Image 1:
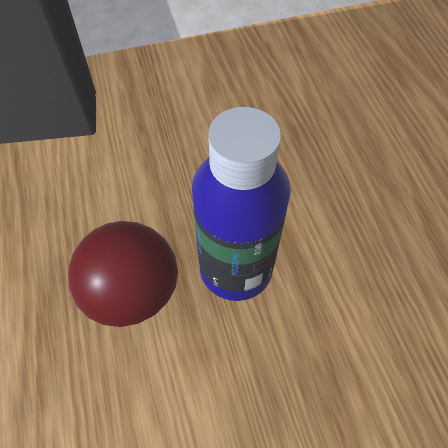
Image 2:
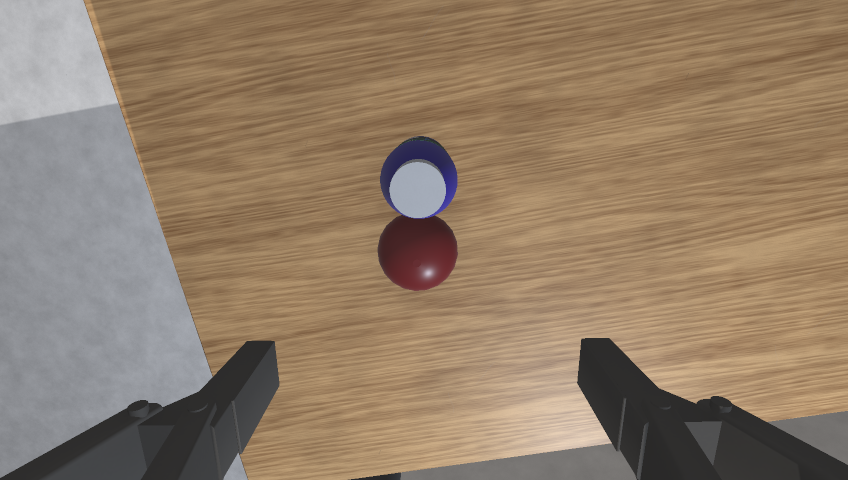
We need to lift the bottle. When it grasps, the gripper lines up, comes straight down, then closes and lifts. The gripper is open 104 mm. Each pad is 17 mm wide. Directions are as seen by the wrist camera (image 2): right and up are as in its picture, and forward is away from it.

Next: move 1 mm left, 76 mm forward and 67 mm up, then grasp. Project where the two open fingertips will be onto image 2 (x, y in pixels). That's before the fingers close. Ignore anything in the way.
[324, 192] and [524, 190]

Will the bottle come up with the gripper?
Yes

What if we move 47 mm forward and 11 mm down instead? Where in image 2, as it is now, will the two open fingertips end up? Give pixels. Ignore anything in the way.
[312, 356] and [541, 354]

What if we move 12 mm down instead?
[277, 396] and [579, 394]
